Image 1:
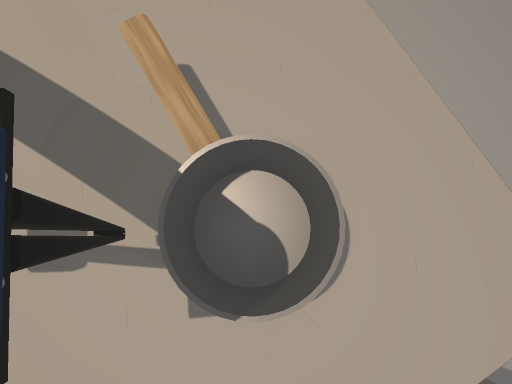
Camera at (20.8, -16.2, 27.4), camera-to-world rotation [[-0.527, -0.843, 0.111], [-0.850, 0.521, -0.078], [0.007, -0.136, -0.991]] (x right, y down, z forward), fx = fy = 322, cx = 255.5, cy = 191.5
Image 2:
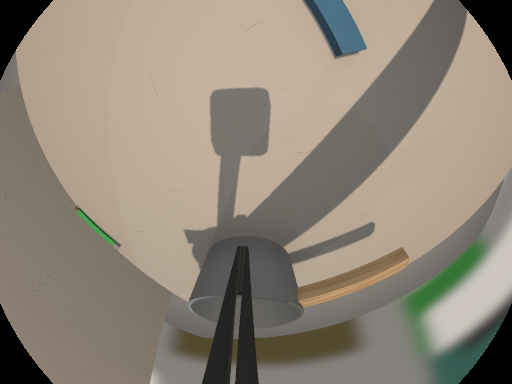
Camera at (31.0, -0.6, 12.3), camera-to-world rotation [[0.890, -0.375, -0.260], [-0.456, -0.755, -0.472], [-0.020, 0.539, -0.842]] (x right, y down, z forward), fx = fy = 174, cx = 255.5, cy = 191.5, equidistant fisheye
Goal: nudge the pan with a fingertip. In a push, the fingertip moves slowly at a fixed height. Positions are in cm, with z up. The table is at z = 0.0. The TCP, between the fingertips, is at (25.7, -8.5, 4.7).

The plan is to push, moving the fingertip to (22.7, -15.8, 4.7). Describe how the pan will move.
It slides along with almost no turn.

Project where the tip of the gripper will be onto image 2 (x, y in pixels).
(253, 294)

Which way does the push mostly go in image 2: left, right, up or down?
down

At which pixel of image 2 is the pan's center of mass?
(252, 282)

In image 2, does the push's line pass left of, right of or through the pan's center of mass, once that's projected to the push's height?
Through it

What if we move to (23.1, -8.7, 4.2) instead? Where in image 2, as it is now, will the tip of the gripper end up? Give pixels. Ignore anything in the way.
(216, 252)

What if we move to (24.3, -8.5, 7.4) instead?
(220, 285)

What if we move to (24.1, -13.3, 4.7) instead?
(253, 282)
